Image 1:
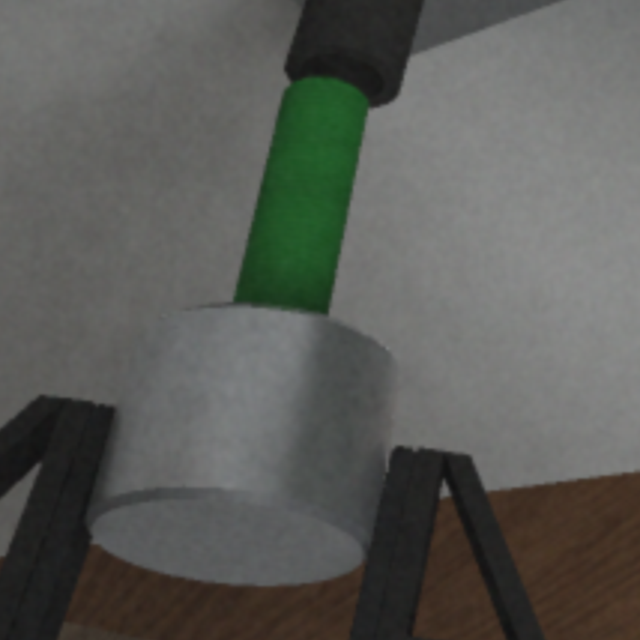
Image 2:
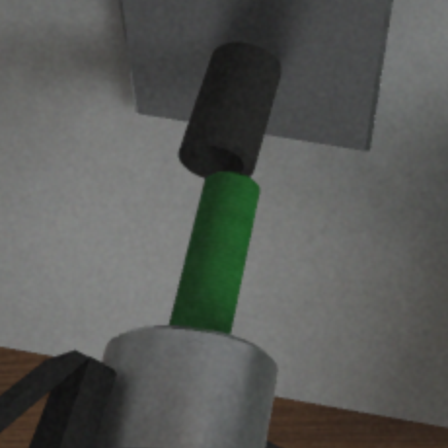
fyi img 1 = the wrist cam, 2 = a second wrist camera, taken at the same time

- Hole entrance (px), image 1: (342, 77)
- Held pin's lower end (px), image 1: (327, 95)
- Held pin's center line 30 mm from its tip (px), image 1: (231, 536)
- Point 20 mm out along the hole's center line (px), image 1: (267, 330)
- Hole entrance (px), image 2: (216, 161)
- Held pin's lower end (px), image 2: (233, 182)
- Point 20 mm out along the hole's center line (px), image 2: (164, 327)
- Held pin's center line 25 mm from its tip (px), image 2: (179, 418)
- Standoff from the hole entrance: 4.2 mm
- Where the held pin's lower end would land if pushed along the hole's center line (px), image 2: (242, 151)
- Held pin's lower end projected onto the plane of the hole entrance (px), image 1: (341, 46)
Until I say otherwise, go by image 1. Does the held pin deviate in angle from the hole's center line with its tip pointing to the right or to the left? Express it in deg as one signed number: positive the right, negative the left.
-4
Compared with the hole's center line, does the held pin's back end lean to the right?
Yes
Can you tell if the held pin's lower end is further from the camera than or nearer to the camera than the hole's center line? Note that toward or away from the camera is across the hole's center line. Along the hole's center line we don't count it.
Nearer
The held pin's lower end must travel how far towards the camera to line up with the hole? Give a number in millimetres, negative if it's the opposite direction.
-4.3
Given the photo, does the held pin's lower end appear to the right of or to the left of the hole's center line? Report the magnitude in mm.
Left, 0.7 mm
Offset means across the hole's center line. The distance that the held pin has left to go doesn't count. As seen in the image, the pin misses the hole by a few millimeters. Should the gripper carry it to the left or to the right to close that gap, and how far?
To the right, 0.7 mm
